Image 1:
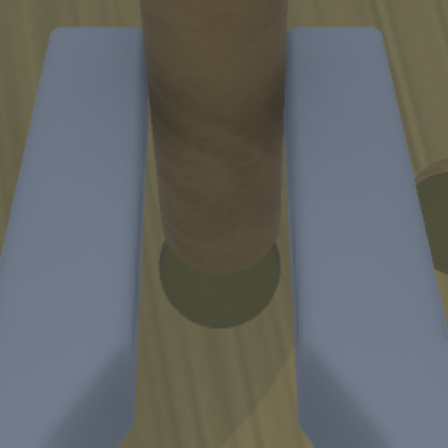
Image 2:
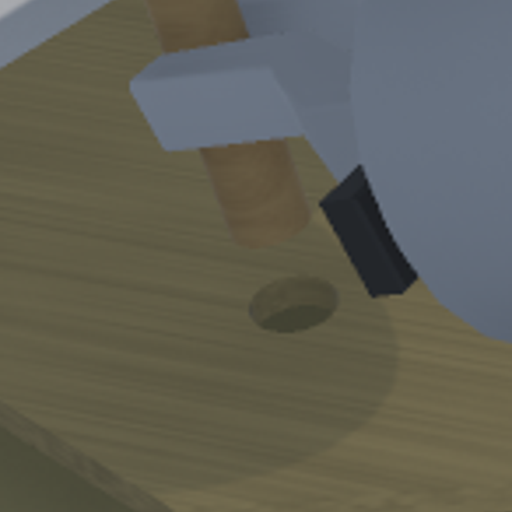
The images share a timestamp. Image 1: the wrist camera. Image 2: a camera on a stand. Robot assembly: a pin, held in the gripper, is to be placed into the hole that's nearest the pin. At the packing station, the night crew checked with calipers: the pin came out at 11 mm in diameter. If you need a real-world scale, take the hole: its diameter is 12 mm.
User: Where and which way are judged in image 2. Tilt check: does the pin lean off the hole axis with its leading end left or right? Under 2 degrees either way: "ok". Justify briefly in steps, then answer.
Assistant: Leading end at (270, 223)
30 mm back along its center line: (200, 28)
If it were straight, that would be at (234, 33)
The difference has a component of 32.7 px left
At about 7.99 px/mm, that's 32.7 / 7.99 = 4.1 mm
Its tail end leans asin(4.1 / 30) = 8° that way, so its leading end points right
=> right

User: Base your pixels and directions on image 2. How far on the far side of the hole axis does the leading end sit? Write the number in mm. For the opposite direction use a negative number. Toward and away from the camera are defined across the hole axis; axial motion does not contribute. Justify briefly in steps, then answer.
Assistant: Image 2: leading end at (270, 223), hole at (293, 304)
Image 1: leading end at (220, 216), hole at (219, 265)
Let g be the gap along the axis, d the offset away from image 2's camera, and s the offset to the right in image 2
s ≈ -1.0 mm
In image 2 it looks 10.7 mm out along the axis: 0.8 g + 0.6 d = 10.7
In image 1 it looks 0.1 mm across the axis (right is positive): 0.72 d + 0.69 s = 0.1
Solving: g = 12.6 mm, d = 1.1 mm
=> 1.1

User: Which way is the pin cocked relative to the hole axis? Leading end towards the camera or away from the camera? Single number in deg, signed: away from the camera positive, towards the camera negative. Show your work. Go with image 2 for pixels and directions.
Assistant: If it were straight, the pin would be seen about 54° from end-on
It's seen about 60° from end-on
Its tail end leans 60 - 54 = 6° away from the camera, so its leading end points towards the camera
=> -6

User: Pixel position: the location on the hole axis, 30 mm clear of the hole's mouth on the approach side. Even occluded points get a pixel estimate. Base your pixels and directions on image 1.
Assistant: (220, 177)

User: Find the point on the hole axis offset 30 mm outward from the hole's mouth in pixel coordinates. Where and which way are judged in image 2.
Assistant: (259, 118)

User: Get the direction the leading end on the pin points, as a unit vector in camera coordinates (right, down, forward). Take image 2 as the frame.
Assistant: [0.26, 0.82, 0.51]

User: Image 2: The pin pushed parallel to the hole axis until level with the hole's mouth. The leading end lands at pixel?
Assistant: (285, 300)

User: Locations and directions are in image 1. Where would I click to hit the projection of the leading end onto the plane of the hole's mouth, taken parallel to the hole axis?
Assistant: (220, 250)

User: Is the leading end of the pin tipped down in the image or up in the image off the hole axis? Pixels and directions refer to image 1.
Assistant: down

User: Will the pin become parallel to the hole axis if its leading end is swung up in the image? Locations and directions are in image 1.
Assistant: yes
